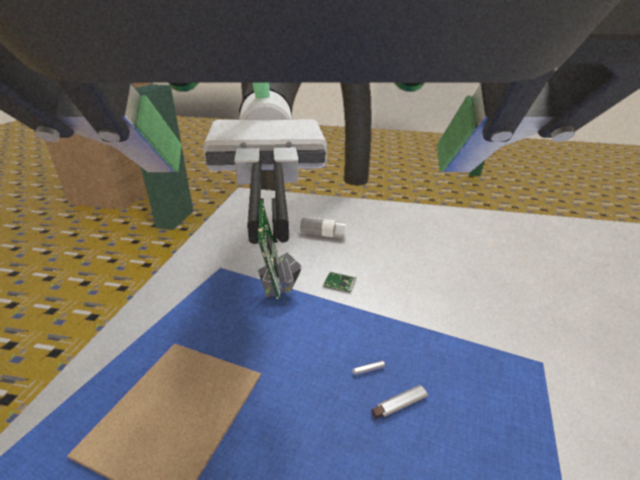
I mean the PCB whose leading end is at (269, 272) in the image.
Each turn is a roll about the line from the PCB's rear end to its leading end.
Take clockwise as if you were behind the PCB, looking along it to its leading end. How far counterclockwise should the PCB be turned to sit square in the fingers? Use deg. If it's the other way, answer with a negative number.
11
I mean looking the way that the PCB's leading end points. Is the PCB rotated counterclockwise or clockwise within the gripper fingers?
Clockwise
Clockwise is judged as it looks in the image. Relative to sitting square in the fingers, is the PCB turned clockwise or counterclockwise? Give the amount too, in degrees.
11° counterclockwise
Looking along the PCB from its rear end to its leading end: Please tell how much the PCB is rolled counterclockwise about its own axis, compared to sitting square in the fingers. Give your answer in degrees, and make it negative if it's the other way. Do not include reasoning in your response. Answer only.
-11
